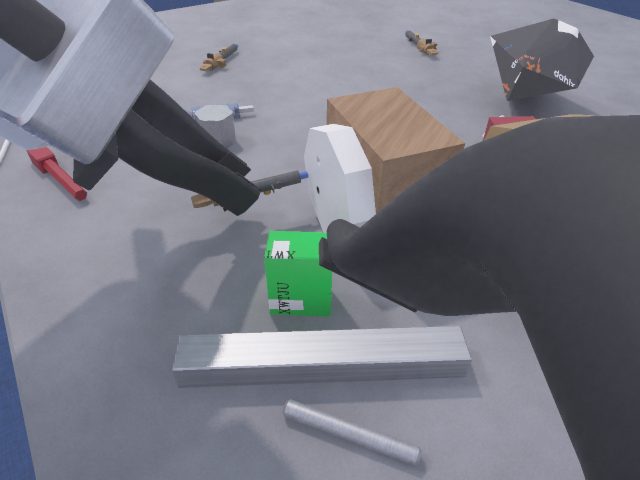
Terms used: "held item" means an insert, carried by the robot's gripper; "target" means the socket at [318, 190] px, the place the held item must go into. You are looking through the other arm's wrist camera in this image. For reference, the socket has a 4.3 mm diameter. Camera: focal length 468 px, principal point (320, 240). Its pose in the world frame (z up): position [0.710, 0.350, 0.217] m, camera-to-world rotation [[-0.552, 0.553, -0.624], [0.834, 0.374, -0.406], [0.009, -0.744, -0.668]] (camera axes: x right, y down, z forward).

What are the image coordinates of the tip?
(307, 174)
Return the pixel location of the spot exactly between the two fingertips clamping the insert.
(244, 190)
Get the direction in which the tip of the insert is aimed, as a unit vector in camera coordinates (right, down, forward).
[0.93, -0.26, 0.24]
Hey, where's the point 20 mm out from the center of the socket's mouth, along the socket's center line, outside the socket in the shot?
(281, 198)
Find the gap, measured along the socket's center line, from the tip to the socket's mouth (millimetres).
1.0
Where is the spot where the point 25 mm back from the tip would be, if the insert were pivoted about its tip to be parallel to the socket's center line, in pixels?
(263, 183)
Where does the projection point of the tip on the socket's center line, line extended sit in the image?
(316, 190)
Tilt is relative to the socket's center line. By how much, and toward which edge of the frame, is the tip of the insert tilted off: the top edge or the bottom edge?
2° toward the top edge
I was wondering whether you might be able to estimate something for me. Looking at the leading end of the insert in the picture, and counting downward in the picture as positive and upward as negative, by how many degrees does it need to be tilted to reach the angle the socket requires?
+2°
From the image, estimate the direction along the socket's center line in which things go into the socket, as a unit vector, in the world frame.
[-0.82, 0.57, 0.00]
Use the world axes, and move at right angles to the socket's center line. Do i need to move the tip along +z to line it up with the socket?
no
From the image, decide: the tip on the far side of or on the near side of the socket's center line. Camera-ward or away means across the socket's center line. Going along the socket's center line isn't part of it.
far side
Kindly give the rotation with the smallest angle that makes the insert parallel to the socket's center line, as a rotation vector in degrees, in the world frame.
[-1, -2, 1]
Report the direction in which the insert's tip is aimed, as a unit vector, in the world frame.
[-0.81, 0.58, 0.04]
